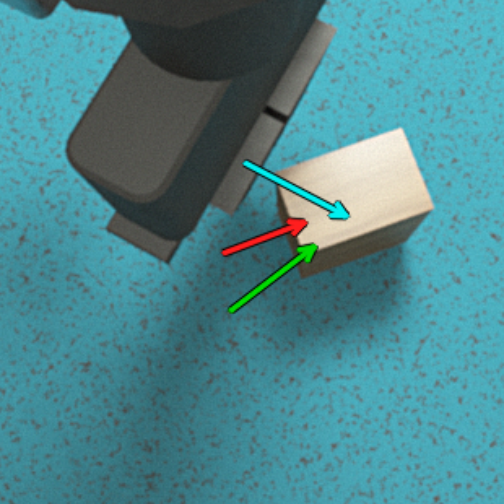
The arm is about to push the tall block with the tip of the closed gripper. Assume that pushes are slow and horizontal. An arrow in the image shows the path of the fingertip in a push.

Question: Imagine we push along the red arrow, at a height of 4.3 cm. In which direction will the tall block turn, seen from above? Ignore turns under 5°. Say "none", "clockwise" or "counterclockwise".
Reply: none
